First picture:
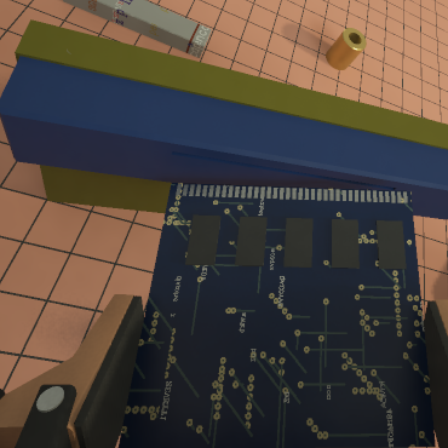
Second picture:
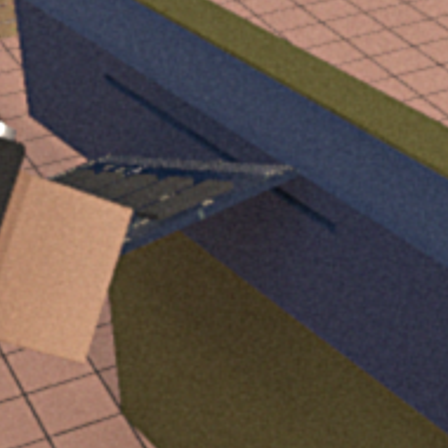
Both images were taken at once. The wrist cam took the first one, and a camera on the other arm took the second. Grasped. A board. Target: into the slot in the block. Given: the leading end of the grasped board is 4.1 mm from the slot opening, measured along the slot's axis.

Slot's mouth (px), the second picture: (208, 145)
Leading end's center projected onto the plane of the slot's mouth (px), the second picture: (209, 156)
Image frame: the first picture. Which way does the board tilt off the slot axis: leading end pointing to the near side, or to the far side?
Near side
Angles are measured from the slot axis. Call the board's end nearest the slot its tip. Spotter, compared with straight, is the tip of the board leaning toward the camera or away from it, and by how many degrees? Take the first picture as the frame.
Toward the camera, 3°
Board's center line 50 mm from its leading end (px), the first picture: (284, 375)
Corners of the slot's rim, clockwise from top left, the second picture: (106, 73), (331, 221), (332, 233), (107, 83)
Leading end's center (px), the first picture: (293, 187)
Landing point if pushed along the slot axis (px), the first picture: (293, 175)
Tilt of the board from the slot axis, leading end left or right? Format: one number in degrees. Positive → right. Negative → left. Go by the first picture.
+1
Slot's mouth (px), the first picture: (296, 173)
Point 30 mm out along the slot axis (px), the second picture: (62, 198)
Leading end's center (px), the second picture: (190, 163)
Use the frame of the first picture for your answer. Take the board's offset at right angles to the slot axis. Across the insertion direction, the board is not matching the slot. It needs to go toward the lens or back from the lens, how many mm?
Toward the lens, 2.1 mm.
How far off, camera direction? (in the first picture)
2.1 mm too far from the camera.
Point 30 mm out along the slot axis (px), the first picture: (294, 273)
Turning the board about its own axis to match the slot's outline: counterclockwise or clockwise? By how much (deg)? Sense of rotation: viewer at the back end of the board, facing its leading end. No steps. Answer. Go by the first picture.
Clockwise, 22°
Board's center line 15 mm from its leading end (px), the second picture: (119, 193)
